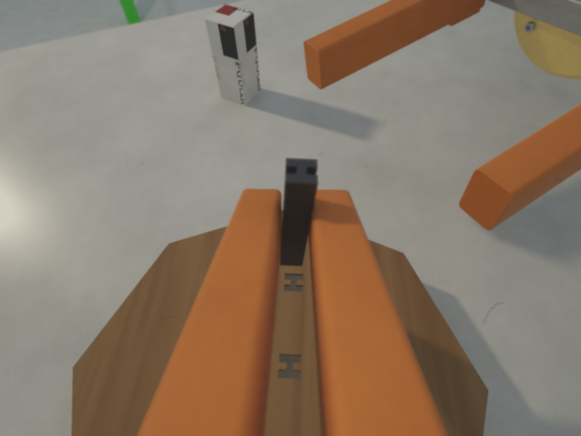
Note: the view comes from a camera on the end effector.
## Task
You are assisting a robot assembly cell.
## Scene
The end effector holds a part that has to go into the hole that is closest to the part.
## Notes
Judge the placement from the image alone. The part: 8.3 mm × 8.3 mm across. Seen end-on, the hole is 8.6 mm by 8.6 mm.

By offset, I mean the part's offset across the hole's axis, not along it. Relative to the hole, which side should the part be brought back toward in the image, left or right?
Right
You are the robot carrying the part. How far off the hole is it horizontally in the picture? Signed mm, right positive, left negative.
-1.0 mm
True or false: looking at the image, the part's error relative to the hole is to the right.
False
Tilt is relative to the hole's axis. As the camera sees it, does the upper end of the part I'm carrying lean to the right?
Yes
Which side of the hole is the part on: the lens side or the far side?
the lens side
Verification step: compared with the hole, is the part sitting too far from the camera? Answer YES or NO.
NO
